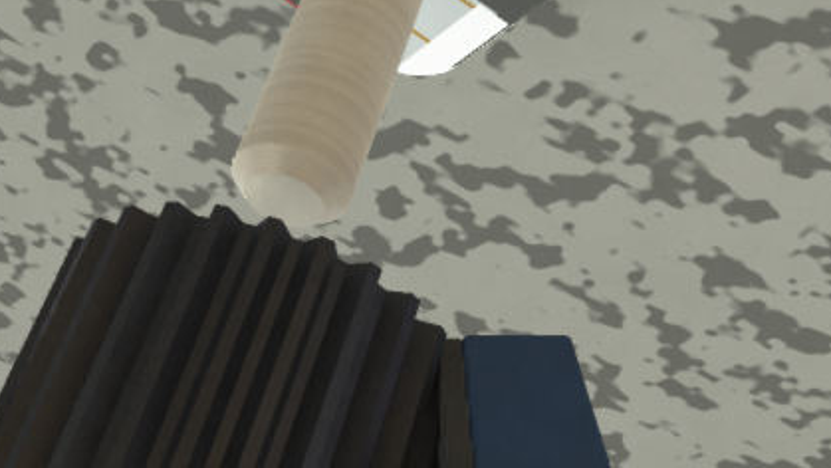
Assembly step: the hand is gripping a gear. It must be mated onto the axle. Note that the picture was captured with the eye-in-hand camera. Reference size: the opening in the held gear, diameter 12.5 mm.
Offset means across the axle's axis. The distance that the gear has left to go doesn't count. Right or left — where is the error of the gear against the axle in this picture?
Right

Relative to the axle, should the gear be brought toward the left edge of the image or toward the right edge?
It should be brought toward the left edge.
